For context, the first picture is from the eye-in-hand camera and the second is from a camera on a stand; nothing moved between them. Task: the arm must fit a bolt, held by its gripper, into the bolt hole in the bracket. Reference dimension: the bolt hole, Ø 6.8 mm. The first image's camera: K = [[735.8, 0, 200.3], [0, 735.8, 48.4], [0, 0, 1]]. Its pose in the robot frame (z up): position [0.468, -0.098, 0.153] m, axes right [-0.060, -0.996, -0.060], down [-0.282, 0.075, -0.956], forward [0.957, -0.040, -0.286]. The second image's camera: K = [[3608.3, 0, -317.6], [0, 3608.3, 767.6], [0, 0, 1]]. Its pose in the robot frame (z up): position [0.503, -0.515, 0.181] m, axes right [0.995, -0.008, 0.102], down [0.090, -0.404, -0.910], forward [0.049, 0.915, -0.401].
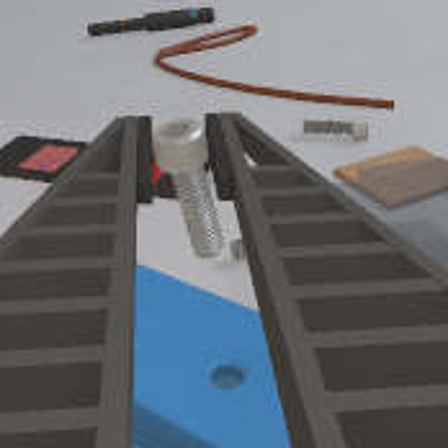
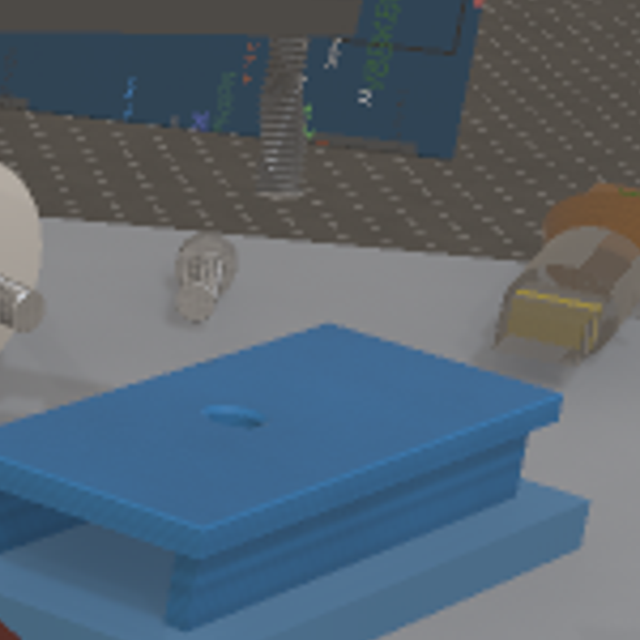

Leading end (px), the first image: (210, 249)
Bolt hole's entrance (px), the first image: (226, 373)
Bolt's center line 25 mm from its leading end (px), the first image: (176, 132)
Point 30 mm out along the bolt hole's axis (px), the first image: (217, 236)
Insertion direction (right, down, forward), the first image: [0.06, 0.96, 0.29]
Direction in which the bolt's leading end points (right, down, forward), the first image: [0.23, 0.90, 0.37]
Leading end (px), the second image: (279, 195)
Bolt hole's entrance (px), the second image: (235, 416)
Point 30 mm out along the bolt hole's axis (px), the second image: (277, 171)
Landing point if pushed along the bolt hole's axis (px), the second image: (241, 413)
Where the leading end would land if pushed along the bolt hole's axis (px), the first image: (217, 370)

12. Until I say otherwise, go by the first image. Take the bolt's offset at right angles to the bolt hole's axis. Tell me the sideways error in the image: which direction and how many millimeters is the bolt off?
Left, 1.5 mm

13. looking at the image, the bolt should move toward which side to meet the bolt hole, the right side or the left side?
the right side

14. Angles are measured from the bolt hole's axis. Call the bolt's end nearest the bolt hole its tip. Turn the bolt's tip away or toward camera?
toward

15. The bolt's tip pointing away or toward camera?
away

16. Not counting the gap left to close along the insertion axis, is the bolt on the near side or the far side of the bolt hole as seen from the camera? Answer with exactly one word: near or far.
far

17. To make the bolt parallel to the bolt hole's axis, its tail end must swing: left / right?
Right

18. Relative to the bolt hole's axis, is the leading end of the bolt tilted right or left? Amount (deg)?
Right, 10 degrees
